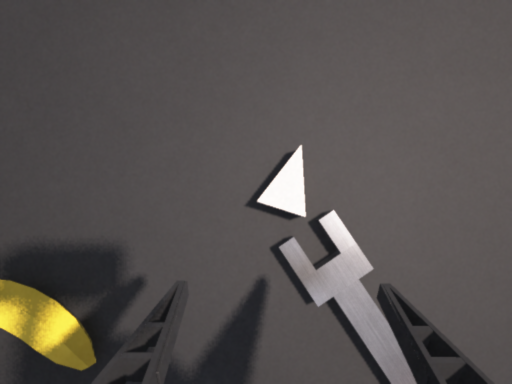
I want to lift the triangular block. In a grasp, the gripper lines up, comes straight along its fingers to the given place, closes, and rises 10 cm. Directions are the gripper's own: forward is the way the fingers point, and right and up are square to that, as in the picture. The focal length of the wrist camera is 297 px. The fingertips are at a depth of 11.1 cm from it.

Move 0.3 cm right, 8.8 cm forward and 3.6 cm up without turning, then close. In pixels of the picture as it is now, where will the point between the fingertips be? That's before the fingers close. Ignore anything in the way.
(280, 134)

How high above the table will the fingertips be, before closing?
2.5 cm

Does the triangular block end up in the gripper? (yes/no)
no

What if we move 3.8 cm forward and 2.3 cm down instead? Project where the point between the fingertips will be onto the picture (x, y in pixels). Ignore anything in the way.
(275, 270)

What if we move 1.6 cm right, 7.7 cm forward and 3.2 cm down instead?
(297, 240)

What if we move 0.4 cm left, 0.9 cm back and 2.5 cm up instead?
(277, 249)

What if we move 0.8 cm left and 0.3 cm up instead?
(261, 282)

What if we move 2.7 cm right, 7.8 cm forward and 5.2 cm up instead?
(328, 109)

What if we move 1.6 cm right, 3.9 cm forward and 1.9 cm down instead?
(307, 262)

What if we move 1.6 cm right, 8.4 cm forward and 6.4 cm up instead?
(306, 85)

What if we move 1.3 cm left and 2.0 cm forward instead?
(250, 255)
